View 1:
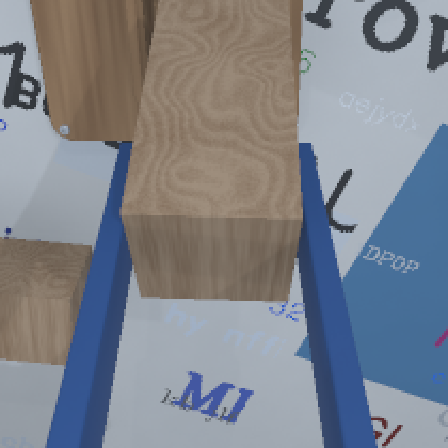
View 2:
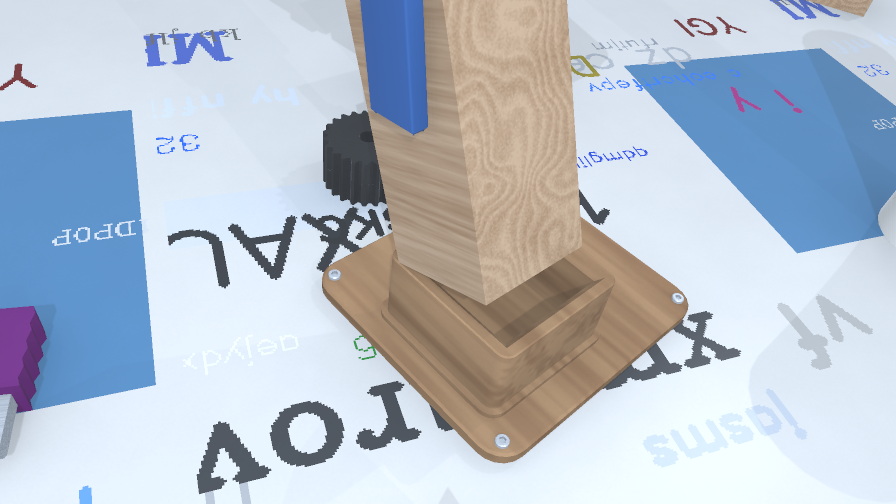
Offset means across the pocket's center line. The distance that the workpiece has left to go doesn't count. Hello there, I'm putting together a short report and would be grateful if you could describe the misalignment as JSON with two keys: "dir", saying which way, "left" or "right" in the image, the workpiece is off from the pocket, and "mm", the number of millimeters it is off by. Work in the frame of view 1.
{"dir": "right", "mm": 7}
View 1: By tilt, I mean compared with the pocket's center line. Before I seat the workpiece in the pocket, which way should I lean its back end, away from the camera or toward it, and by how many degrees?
Toward the camera, by 22 degrees.
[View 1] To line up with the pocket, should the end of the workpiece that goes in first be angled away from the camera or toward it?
away
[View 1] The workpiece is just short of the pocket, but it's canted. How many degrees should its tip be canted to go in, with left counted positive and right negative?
-5°
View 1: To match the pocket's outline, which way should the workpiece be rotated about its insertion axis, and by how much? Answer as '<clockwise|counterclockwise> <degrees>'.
counterclockwise 2
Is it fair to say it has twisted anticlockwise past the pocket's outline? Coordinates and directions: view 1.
No
